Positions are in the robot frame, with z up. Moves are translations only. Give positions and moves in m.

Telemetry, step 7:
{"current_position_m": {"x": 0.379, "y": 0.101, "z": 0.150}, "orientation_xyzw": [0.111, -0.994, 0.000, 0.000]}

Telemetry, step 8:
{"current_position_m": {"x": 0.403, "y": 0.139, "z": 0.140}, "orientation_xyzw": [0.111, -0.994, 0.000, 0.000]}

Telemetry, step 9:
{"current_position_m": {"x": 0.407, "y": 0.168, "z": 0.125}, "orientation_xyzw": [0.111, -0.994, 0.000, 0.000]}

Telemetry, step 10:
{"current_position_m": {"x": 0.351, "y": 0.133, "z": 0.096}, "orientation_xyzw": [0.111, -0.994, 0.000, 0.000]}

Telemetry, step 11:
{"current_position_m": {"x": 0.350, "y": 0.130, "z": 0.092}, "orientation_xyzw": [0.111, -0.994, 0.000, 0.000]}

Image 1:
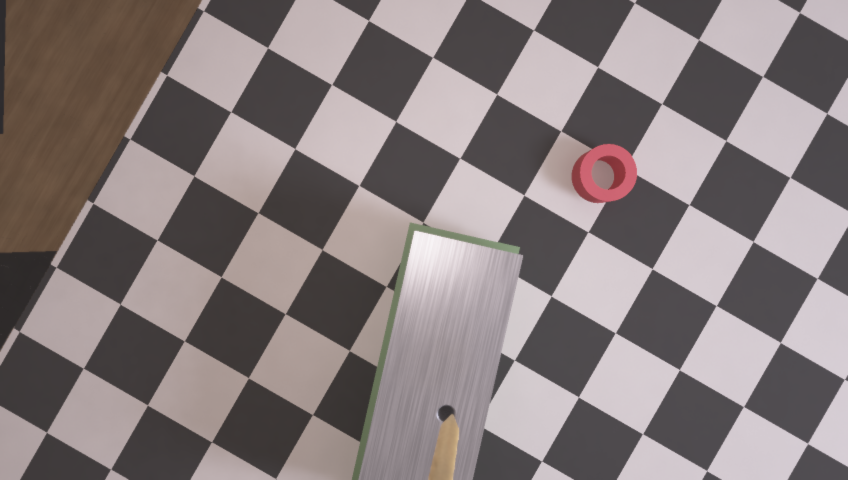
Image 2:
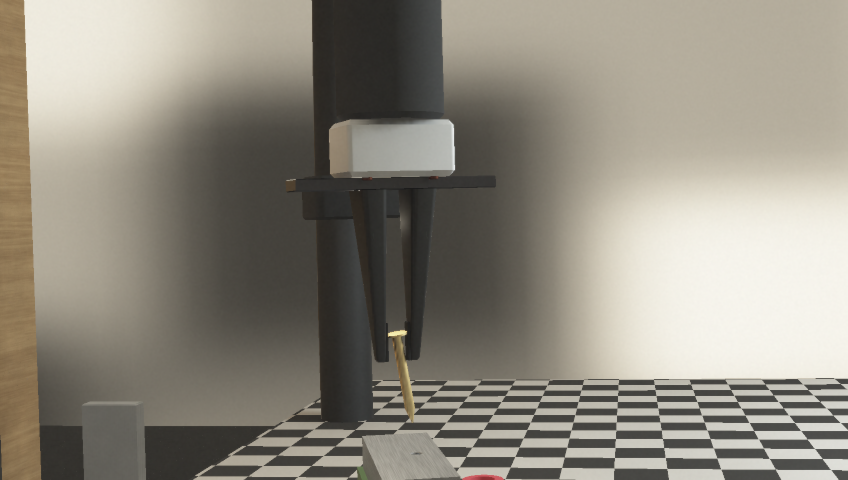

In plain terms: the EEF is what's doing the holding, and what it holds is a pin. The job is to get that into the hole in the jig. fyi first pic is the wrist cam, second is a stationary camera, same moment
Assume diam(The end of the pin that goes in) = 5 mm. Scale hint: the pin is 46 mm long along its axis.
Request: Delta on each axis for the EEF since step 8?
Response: {"x": -0.053, "y": -0.009, "z": -0.048}
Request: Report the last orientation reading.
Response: [0.111, -0.994, 0.000, 0.000]
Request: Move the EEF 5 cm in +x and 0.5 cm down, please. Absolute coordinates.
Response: {"x": 0.400, "y": 0.130, "z": 0.087}
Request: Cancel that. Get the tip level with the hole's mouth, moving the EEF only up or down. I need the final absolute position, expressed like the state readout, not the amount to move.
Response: {"x": 0.350, "y": 0.130, "z": 0.078}
